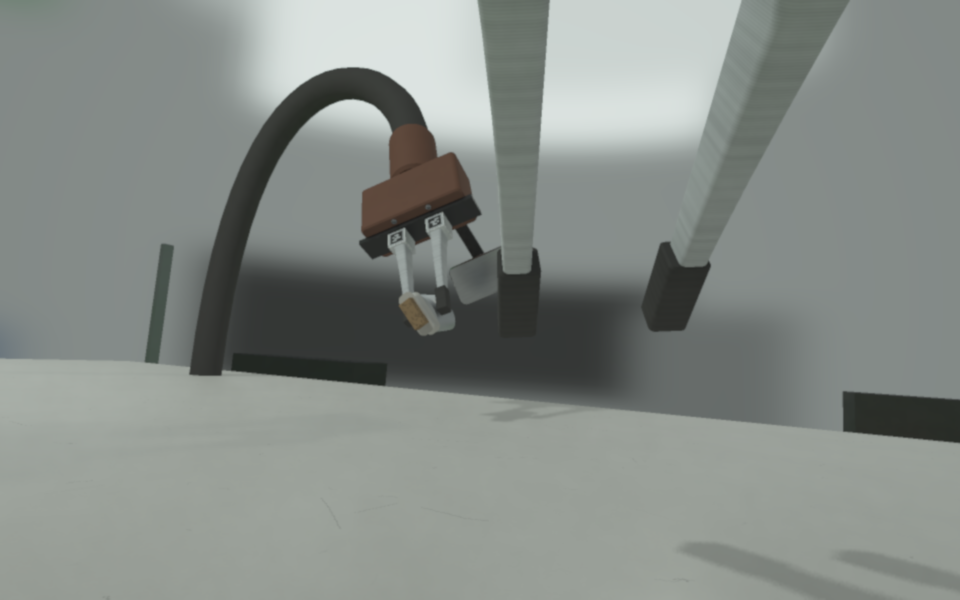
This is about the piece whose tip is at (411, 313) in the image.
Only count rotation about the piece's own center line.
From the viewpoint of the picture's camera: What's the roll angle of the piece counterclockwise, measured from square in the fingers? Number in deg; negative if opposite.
16.0
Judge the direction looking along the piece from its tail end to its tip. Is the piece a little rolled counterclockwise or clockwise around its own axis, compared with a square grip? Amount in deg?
16.0° clockwise
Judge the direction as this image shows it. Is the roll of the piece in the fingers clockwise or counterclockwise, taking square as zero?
Counterclockwise
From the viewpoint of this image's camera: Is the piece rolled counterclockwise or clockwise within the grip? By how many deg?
16.0° counterclockwise
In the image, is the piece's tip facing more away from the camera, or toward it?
Toward
